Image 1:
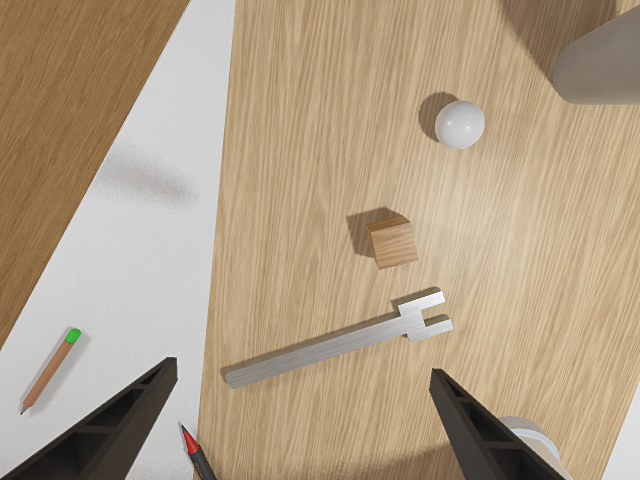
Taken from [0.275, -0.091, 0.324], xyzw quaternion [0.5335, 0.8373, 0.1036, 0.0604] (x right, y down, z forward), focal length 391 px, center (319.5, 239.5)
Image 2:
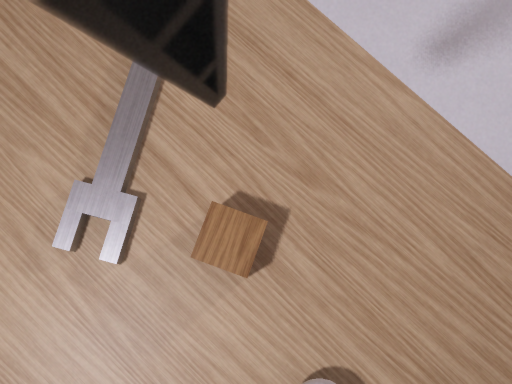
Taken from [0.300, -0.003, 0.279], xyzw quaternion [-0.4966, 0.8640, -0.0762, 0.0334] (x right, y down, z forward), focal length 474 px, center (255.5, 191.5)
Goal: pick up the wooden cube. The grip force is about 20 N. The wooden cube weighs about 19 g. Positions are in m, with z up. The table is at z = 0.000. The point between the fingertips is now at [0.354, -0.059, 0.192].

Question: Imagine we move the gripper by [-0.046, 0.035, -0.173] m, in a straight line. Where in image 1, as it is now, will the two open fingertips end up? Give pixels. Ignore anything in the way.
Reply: [314, 216] and [434, 222]

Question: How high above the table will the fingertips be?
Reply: 0.019 m

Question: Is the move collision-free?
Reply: Yes

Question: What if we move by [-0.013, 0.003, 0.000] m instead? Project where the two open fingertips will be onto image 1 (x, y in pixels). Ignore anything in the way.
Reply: [197, 344] and [454, 355]

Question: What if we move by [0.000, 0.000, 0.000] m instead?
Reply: [177, 369] and [430, 379]
